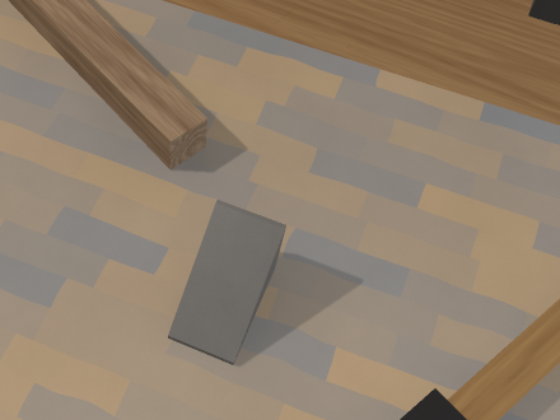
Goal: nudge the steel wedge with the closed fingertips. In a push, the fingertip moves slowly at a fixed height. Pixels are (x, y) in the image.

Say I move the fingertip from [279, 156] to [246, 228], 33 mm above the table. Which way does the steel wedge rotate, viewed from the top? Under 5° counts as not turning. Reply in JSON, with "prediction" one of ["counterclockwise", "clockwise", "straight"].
{"prediction": "straight"}
